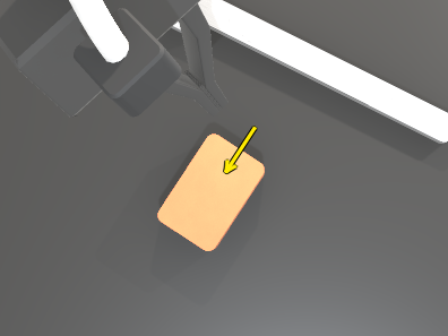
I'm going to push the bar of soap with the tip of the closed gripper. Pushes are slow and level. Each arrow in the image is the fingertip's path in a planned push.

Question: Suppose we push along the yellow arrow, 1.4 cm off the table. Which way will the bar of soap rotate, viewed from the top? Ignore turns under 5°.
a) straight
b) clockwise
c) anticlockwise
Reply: a
